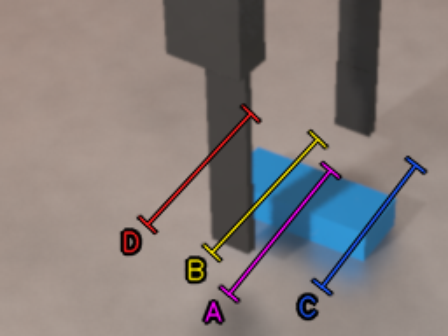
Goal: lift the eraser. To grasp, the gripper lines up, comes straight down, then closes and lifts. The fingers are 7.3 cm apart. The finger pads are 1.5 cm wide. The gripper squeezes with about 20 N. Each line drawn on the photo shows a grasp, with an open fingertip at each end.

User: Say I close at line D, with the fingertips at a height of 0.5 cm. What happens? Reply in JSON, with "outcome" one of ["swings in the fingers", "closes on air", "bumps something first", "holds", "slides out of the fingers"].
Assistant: {"outcome": "closes on air"}
